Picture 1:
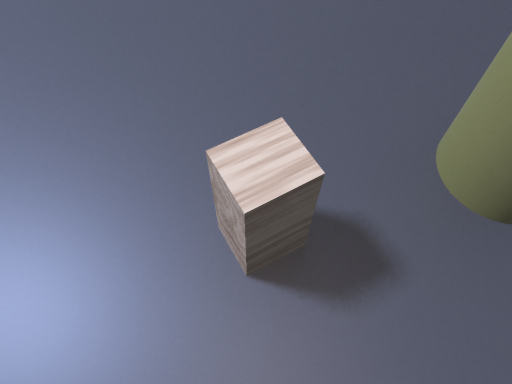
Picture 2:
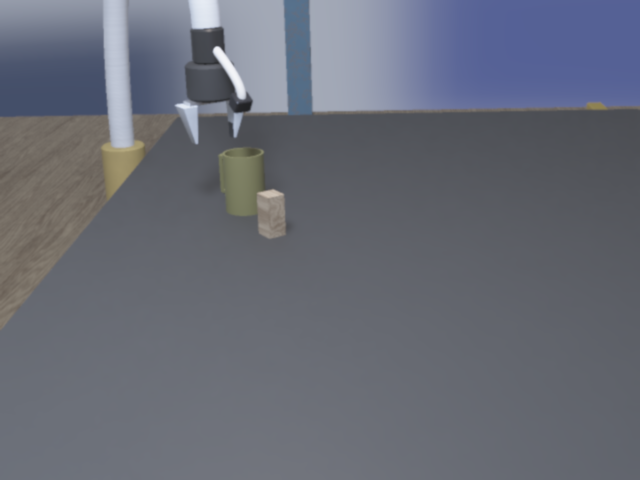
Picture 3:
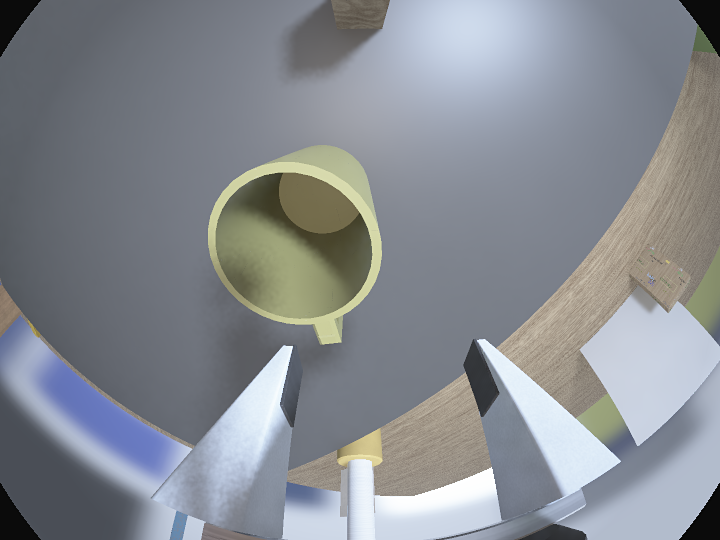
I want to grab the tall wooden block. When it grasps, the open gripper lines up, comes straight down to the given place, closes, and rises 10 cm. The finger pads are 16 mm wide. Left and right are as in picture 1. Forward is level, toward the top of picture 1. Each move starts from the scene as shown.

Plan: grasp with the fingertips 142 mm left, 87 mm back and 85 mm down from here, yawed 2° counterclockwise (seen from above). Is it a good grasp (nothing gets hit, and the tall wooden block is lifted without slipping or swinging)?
Yes.

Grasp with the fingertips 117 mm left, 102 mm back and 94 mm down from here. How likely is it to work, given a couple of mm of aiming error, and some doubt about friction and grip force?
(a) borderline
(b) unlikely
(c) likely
b

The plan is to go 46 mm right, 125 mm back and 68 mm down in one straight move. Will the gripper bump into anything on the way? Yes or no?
Yes

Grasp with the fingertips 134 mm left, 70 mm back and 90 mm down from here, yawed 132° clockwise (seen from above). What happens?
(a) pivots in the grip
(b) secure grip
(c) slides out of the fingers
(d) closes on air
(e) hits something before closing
c

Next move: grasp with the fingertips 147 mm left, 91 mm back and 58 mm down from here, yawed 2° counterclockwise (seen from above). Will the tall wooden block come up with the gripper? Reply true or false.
true

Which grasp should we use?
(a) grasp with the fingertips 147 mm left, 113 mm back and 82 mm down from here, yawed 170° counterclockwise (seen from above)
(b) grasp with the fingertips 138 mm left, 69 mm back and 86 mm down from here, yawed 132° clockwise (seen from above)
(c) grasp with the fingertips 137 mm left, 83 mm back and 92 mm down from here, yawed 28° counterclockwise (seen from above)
(c)

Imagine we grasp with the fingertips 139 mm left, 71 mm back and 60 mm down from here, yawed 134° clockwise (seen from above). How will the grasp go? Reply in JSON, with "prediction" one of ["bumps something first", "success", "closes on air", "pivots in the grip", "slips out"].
{"prediction": "slips out"}

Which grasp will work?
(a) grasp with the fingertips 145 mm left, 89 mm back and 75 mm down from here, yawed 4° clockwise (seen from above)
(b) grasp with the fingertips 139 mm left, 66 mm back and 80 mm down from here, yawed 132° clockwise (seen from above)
(a)

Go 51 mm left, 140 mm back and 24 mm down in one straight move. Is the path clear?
Yes.
